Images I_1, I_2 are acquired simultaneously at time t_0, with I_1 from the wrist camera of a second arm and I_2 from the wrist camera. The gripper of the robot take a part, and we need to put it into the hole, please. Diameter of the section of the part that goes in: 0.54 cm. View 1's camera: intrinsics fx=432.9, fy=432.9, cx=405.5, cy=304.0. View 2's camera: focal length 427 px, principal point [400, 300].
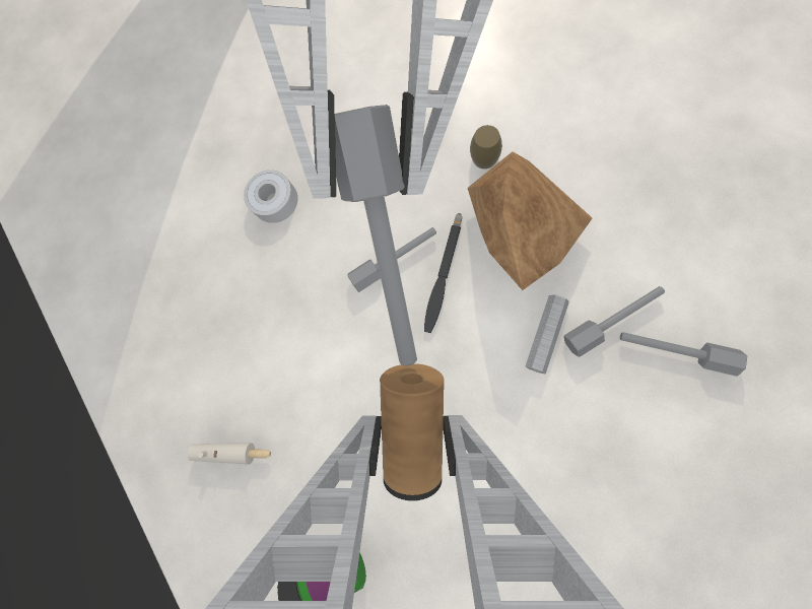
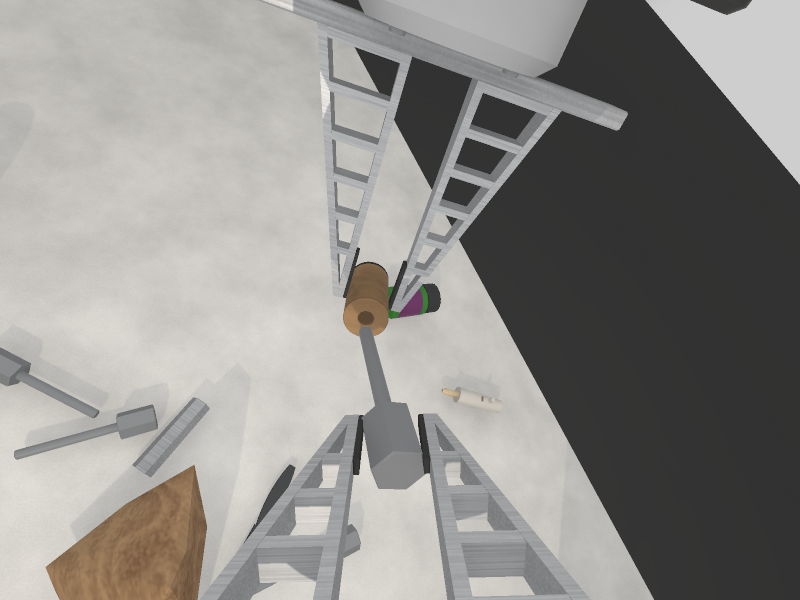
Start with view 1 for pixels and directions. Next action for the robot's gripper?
Swing the part's back end 10° to the right and 3° away from the viewer, pivoting on its tip. Move the part 1 mm to the right and 4 mm toward the viewer. Then slide it straight in.
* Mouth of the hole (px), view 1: [411, 377]
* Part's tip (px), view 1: [408, 361]
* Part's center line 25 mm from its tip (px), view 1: [391, 282]
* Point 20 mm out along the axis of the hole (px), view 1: [411, 312]
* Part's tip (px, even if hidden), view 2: [365, 331]
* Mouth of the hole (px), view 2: [365, 318]
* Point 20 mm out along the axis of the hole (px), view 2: [363, 347]
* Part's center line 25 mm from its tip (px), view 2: [374, 370]
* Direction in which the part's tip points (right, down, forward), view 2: [-0.20, -0.48, 0.85]
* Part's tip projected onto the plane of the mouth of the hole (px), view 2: [365, 326]
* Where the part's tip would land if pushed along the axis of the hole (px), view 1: [408, 371]

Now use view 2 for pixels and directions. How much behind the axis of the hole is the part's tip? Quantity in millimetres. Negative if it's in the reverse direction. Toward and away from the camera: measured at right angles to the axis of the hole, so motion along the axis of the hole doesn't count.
4

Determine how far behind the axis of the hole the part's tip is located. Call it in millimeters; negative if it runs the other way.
4
